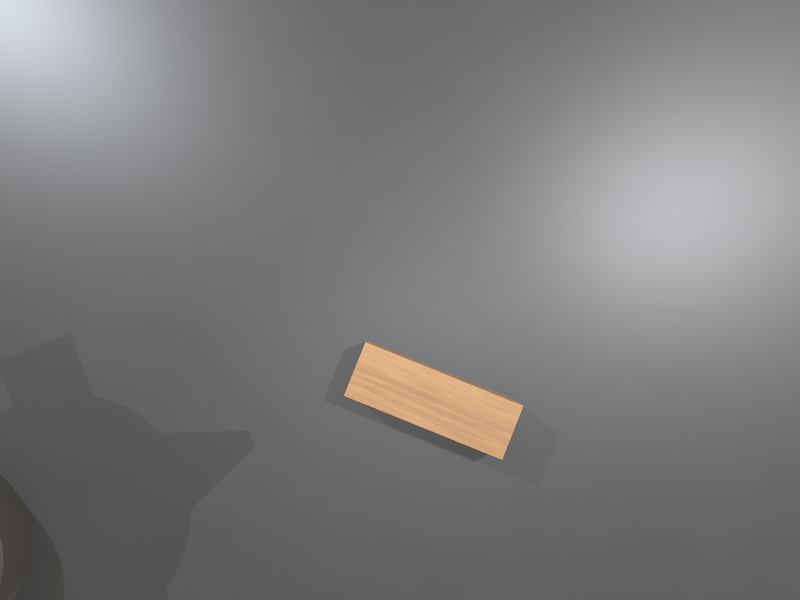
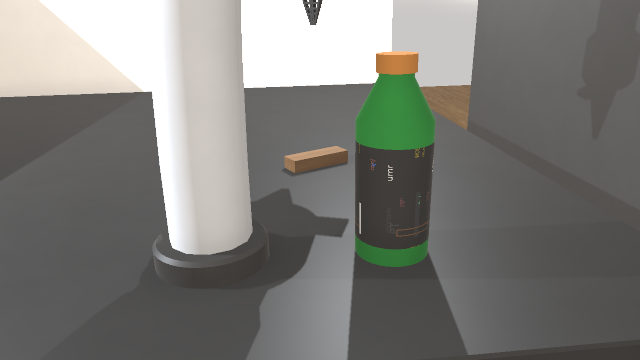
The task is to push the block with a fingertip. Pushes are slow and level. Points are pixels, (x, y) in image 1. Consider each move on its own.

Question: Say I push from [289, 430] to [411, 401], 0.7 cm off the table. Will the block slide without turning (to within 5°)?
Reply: No.

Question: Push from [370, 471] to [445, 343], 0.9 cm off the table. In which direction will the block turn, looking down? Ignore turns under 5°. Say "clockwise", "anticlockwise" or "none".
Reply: clockwise

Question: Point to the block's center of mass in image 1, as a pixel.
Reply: [432, 397]

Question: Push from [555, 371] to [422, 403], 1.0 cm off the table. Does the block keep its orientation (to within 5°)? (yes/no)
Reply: no

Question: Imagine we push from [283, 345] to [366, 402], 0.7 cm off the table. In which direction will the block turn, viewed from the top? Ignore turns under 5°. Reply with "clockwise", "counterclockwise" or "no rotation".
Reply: counterclockwise

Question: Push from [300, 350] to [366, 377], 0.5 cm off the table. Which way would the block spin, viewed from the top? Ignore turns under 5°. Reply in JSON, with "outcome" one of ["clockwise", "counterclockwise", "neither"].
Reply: {"outcome": "neither"}

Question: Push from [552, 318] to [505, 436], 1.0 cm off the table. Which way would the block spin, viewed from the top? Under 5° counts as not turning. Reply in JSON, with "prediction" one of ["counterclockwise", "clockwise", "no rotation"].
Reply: {"prediction": "clockwise"}

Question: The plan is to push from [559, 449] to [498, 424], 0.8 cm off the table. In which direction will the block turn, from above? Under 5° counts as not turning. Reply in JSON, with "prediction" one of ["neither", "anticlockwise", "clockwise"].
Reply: {"prediction": "neither"}

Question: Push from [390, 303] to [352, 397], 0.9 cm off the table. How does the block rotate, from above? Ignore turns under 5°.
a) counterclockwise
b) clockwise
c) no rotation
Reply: a

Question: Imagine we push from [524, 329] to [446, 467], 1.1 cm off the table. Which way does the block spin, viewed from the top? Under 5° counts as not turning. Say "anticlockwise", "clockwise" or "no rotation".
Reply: clockwise
